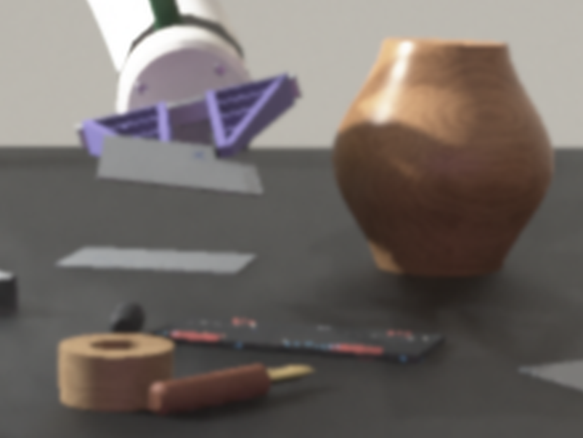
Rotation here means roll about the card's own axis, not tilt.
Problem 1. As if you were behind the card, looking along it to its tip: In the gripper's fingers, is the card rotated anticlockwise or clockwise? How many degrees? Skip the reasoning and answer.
anticlockwise, 20°
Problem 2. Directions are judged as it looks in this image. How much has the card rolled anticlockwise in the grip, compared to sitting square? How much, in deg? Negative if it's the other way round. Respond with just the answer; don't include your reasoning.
-20
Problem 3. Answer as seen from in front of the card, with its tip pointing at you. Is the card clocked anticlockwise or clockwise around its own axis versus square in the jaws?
clockwise
